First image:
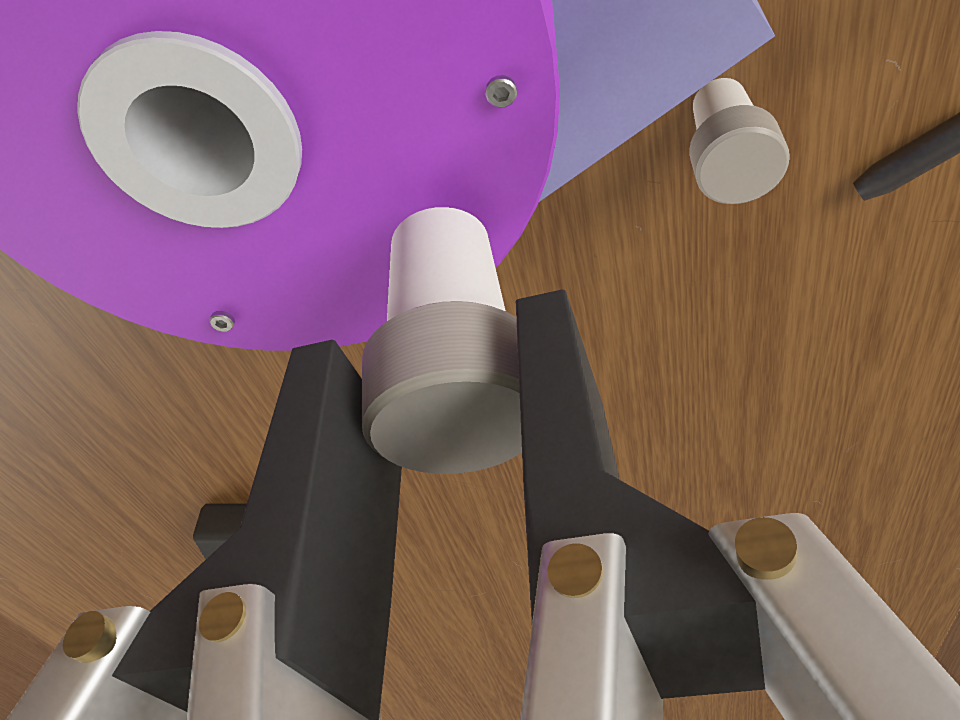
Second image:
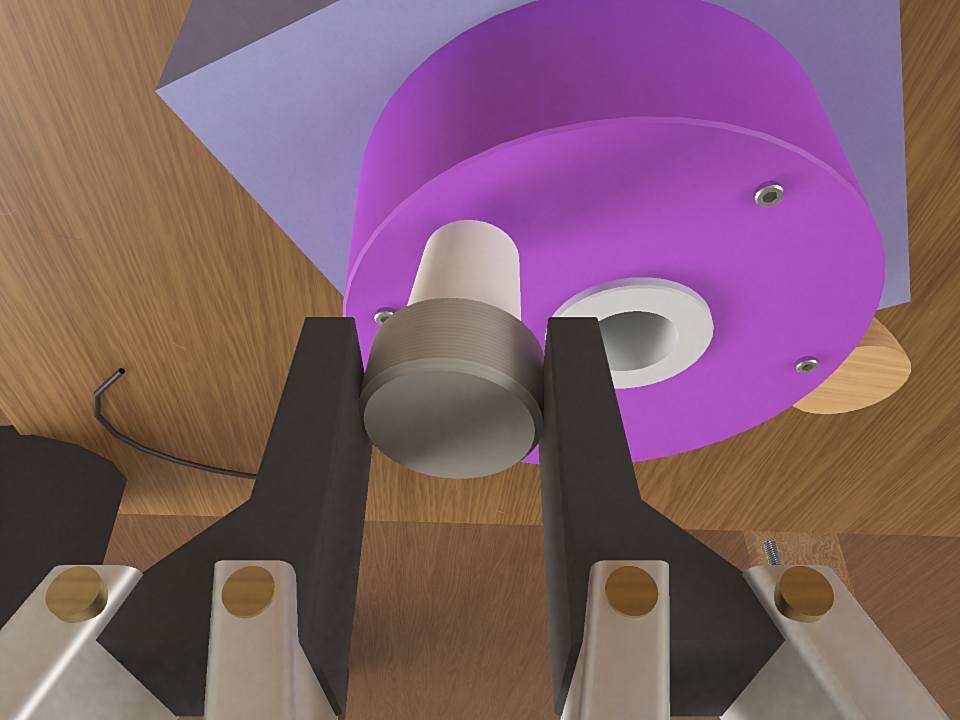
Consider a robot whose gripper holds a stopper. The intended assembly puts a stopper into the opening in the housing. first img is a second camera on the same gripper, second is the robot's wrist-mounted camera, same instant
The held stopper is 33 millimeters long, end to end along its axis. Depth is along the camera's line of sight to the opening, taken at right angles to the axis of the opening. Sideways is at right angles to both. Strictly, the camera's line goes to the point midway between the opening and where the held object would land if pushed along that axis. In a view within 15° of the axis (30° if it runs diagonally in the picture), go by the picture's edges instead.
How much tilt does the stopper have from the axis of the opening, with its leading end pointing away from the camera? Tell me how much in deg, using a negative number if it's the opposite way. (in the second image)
7

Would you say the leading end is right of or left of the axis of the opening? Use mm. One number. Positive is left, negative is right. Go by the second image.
24.4

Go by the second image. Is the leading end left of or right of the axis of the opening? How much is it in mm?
24.4 mm left

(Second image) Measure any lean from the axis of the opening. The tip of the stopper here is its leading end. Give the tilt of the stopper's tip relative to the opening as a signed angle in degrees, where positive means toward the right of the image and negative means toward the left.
+4°

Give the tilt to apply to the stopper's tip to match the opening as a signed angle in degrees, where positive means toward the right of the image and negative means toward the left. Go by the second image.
-4°

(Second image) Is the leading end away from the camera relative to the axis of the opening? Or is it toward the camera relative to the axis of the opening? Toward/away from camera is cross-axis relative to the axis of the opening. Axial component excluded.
Toward
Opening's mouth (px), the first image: [190, 144]
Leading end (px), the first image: [440, 244]
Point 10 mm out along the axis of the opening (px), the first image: [169, 186]
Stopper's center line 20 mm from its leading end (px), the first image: [449, 349]
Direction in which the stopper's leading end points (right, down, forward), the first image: [-0.09, -0.79, 0.61]
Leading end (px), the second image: [471, 258]
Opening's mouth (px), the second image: [629, 342]
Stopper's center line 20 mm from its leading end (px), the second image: [459, 353]
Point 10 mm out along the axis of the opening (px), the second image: [636, 388]
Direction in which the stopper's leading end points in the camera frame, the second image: [0.08, -0.72, 0.69]
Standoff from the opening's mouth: 2.7 mm
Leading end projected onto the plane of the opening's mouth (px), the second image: [471, 246]
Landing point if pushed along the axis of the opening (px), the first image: [441, 232]
